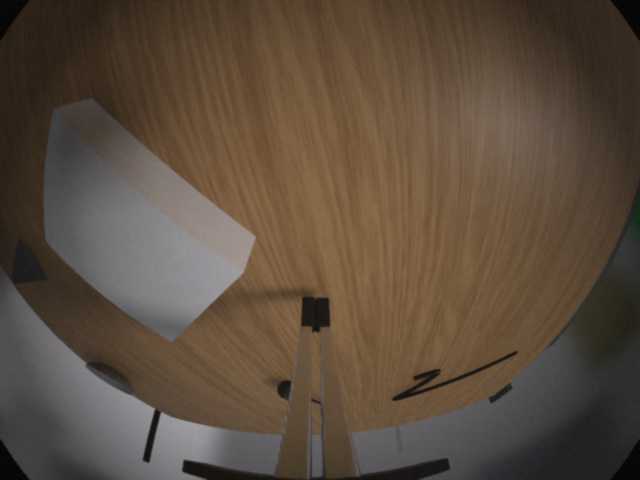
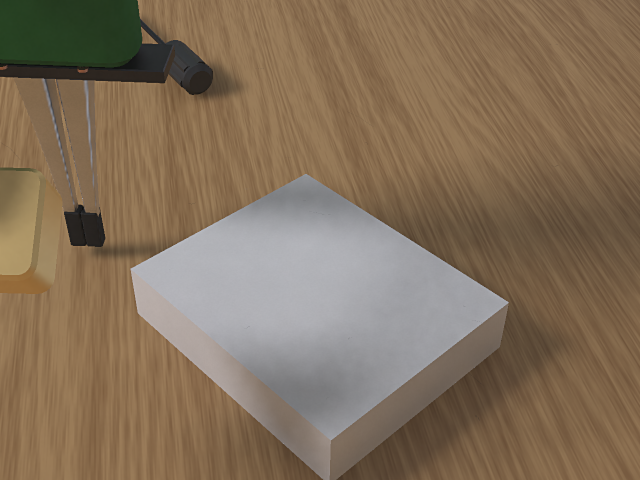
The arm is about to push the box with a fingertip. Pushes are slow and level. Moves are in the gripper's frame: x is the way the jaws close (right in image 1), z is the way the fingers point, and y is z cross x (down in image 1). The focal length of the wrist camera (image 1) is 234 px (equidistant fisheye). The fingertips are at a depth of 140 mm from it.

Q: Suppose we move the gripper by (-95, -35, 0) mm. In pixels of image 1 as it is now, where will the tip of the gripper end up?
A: (157, 249)

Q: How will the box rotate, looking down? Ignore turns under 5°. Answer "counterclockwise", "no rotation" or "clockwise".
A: no rotation

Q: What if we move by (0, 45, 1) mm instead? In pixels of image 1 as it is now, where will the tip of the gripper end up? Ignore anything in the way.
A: (313, 337)

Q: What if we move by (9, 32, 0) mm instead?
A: (326, 329)
